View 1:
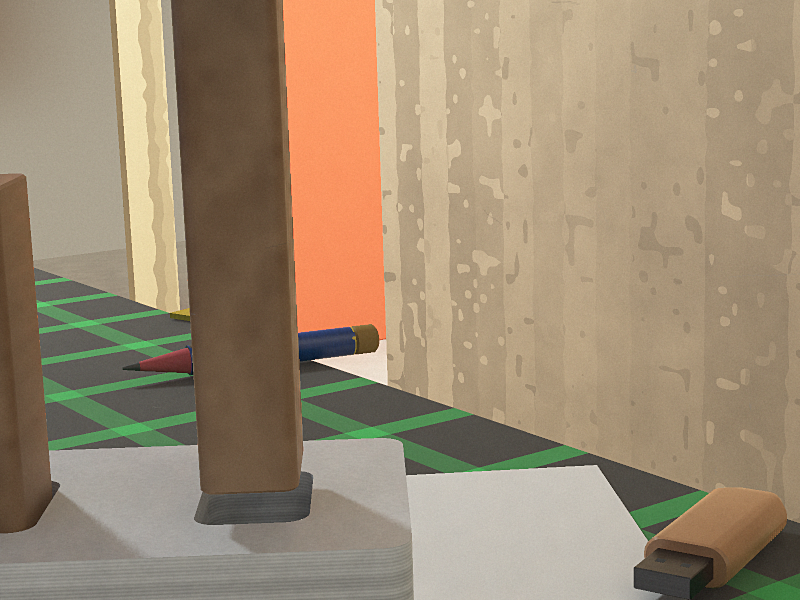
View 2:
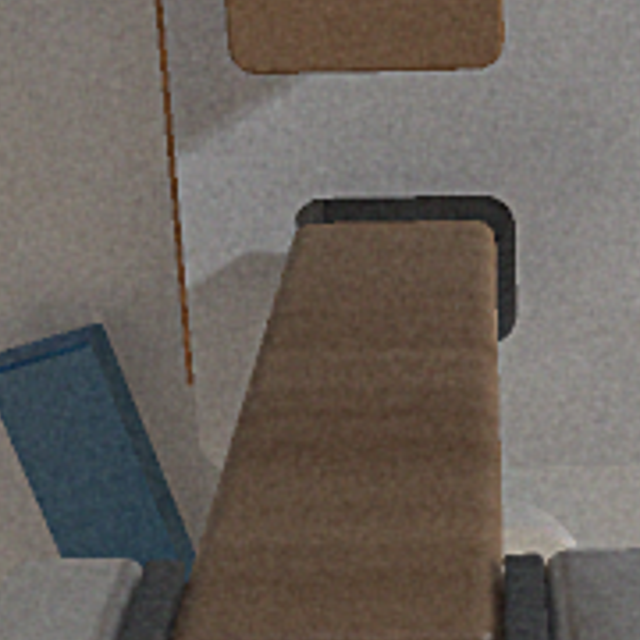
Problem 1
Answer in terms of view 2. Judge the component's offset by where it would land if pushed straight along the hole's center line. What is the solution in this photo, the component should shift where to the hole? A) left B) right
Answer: B
